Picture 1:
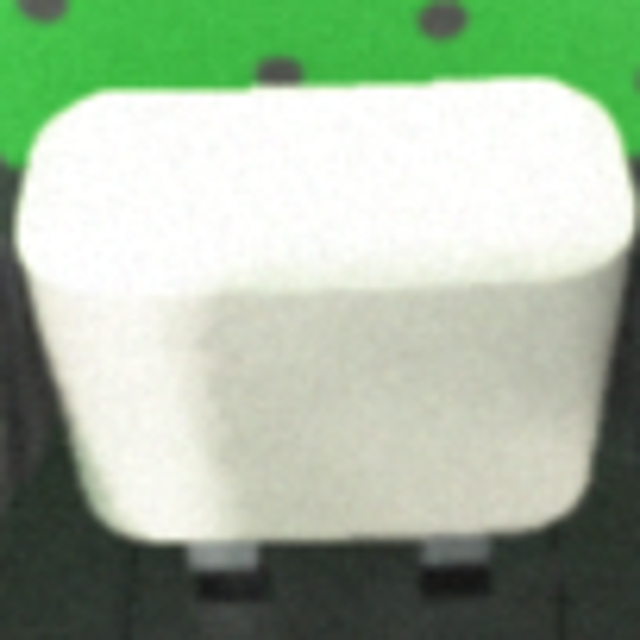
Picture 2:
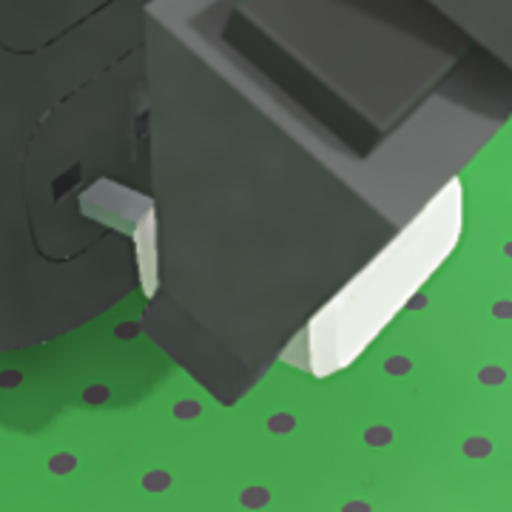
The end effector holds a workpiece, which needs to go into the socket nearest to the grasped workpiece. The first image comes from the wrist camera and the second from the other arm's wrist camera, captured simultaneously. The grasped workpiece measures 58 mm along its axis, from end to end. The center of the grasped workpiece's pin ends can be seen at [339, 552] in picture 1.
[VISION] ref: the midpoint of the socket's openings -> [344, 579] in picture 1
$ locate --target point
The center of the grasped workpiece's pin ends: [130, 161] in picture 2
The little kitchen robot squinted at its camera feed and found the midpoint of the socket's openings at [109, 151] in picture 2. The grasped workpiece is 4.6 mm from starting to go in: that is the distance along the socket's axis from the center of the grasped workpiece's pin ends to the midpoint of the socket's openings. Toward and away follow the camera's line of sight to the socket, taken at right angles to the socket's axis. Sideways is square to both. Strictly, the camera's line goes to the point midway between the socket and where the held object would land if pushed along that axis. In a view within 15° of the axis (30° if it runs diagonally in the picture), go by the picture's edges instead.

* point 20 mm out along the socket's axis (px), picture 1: [345, 481]
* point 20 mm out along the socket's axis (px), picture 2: [193, 188]
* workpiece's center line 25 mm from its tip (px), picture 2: [240, 208]
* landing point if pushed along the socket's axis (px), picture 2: [111, 153]
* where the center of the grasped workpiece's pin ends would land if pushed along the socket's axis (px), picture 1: [339, 572]
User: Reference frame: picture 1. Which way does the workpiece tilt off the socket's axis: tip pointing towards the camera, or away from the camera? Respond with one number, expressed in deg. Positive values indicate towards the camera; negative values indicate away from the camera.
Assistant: 0
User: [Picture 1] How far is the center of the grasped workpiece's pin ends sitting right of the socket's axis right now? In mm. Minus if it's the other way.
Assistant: -0.5
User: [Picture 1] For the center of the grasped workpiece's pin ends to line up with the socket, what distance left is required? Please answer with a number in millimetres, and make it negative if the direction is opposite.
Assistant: -0.5
